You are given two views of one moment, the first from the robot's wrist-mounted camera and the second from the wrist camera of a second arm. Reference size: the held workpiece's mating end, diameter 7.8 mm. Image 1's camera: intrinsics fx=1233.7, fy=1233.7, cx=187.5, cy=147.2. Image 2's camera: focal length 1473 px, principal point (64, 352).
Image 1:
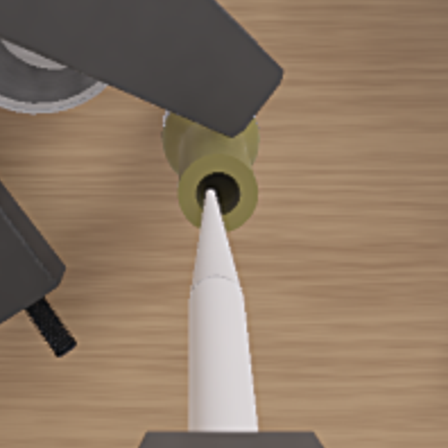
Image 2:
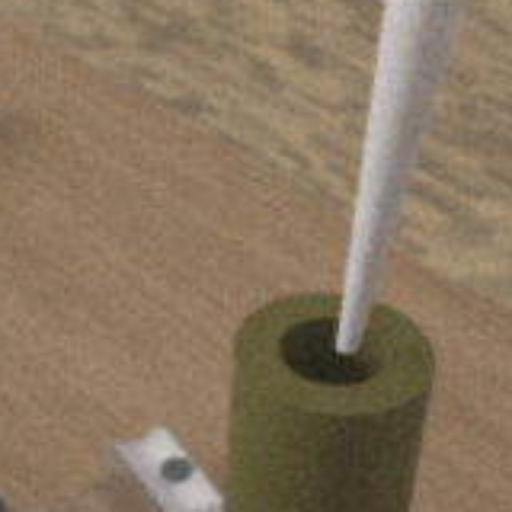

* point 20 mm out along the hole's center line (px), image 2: (361, 115)
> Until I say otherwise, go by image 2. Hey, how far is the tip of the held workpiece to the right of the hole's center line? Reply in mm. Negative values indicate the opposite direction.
1.0
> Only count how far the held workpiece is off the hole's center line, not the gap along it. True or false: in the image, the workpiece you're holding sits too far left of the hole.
False
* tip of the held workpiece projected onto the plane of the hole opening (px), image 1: (210, 192)
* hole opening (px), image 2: (333, 350)
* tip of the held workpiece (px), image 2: (347, 347)
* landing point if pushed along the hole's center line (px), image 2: (345, 361)
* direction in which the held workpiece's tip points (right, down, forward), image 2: [-0.08, 0.83, 0.55]
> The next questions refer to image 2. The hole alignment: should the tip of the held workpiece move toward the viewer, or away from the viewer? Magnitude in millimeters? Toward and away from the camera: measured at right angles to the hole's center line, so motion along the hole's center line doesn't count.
1.1 mm away
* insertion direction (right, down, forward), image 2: [0.02, 0.79, 0.62]
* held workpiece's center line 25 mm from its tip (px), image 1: (212, 241)
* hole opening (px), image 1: (218, 193)
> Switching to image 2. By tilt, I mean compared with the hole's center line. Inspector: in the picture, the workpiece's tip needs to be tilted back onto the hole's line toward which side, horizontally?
Right
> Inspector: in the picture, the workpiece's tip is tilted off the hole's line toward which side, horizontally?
Left
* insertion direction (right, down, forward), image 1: [0.00, -0.15, 0.99]
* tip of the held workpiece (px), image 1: (210, 193)
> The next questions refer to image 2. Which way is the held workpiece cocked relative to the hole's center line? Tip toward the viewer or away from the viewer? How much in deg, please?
6° toward
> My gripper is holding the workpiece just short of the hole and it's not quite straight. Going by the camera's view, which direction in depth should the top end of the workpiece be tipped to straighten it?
Toward the camera
